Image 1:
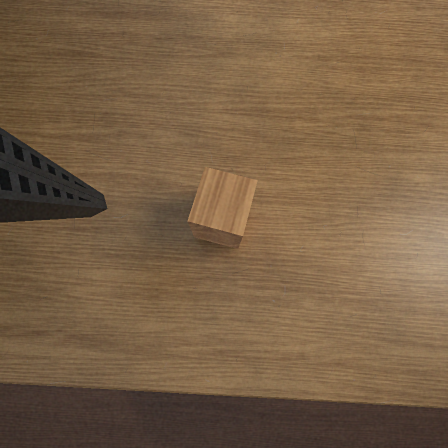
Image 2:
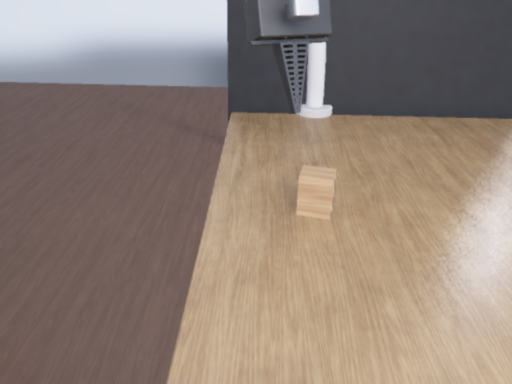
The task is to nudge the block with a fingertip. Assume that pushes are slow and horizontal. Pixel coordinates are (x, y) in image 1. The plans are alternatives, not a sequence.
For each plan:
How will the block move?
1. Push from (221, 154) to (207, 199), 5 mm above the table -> It slides, and turns counterclockwise by about 35° (seen from above).
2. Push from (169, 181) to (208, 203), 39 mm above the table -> It slides along with almost no turn.
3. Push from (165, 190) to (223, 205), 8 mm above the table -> It slides, and turns clockwise by about 20° (seen from above).
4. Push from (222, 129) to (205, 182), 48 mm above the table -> It slides, and turns counterclockwise by about 20° (seen from above).
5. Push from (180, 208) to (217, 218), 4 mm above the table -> It slides along with almost no turn.
